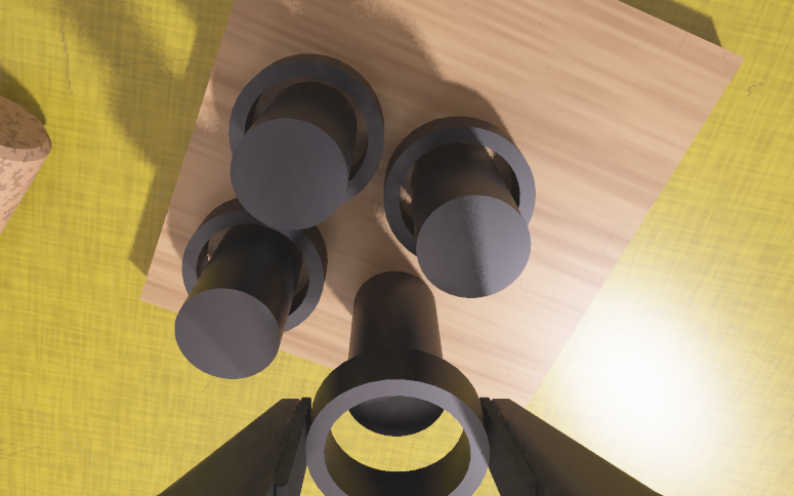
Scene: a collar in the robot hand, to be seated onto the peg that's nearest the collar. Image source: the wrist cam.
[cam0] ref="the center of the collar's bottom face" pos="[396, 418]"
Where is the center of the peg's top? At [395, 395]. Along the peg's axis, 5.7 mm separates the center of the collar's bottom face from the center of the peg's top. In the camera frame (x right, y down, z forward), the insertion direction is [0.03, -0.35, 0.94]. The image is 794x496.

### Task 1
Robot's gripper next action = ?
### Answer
It's lined up and straight, so guide it straight on.

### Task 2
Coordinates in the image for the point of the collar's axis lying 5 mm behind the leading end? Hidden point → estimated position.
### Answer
[396, 437]

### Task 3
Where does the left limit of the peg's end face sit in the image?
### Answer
[344, 395]

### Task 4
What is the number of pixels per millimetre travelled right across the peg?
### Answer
4.8

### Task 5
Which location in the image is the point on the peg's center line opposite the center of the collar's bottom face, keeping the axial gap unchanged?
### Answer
[396, 414]

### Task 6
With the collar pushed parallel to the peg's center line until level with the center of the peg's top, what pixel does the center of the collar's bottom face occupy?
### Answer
[396, 399]

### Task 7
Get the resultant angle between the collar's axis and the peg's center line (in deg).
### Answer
0.0
